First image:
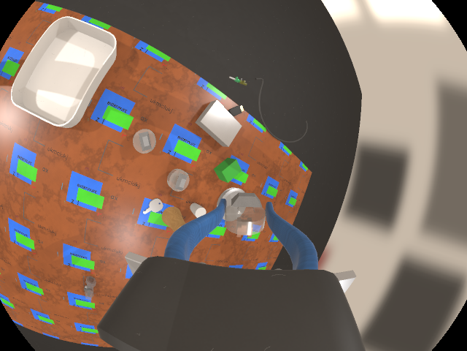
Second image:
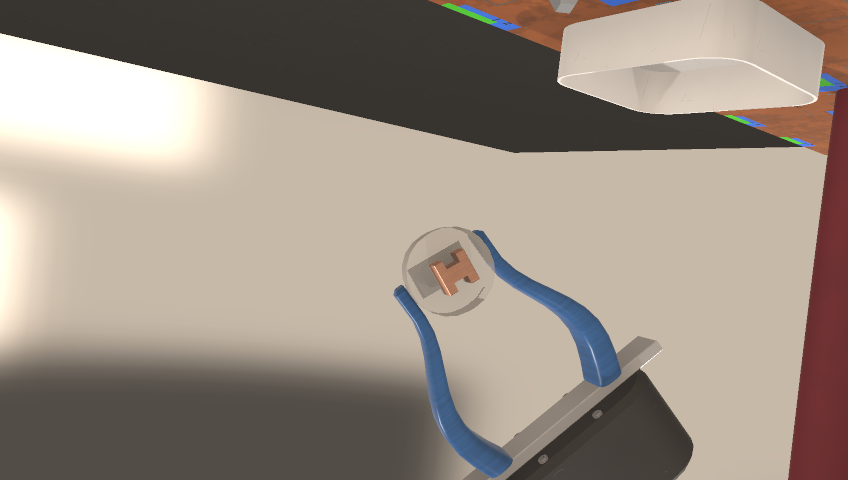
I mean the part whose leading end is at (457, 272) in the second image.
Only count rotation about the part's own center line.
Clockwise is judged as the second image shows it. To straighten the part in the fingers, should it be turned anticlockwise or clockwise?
anticlockwise
